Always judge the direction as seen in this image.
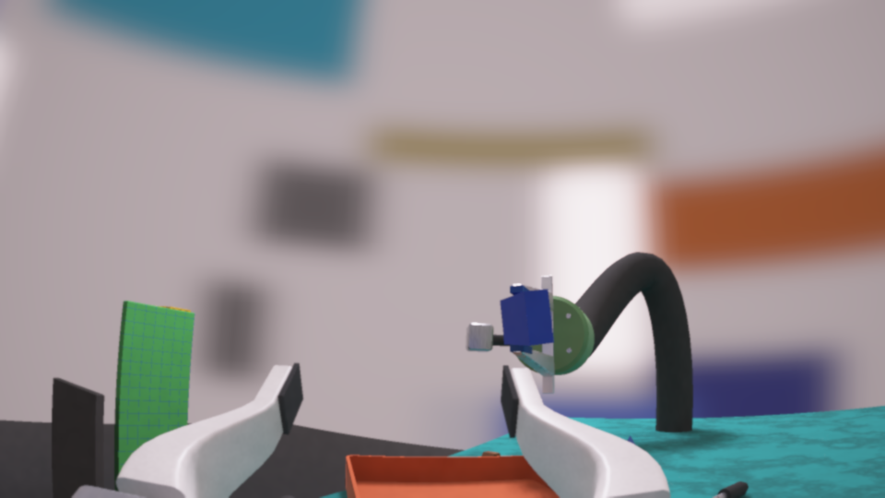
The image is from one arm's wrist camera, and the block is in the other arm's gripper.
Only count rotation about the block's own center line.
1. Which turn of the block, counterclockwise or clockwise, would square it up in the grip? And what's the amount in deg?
7° clockwise
